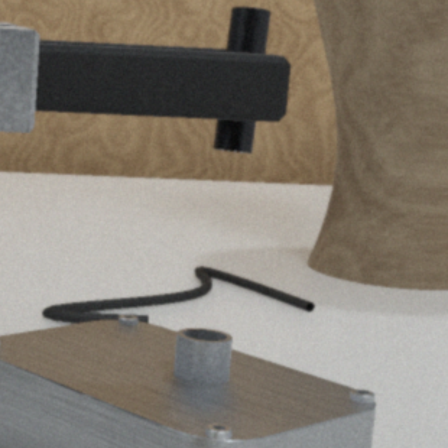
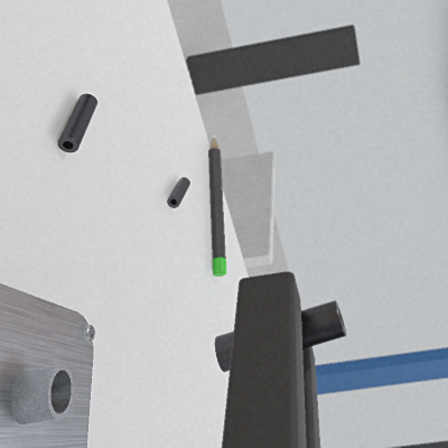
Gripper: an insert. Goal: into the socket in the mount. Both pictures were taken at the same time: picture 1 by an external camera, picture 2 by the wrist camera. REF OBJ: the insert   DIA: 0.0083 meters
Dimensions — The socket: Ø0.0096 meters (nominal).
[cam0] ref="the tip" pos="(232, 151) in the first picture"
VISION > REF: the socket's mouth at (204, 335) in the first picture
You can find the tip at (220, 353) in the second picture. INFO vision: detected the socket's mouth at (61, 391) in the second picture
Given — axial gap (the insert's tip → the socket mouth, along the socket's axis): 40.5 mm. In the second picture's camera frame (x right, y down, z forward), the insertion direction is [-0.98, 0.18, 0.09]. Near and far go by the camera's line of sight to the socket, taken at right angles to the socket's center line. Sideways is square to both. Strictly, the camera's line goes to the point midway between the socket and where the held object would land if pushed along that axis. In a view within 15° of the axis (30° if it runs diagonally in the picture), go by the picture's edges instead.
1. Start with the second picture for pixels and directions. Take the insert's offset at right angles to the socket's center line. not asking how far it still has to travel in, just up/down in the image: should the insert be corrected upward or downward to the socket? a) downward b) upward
a
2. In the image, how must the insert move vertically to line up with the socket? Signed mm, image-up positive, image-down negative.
-3 mm
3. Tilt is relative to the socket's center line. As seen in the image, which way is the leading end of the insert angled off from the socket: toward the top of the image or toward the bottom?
bottom
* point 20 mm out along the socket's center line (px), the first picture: (212, 245)
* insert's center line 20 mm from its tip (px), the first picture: (244, 58)
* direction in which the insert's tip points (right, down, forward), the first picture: [-0.12, 0.99, 0.06]
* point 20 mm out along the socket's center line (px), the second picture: (139, 380)
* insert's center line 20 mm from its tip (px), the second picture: (299, 330)
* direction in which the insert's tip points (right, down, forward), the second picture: [-0.95, 0.31, 0.07]
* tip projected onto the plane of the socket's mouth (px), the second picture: (63, 375)
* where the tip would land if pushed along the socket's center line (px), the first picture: (215, 333)
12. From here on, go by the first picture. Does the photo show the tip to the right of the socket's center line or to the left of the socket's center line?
right
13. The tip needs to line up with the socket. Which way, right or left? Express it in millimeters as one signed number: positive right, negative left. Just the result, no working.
-2
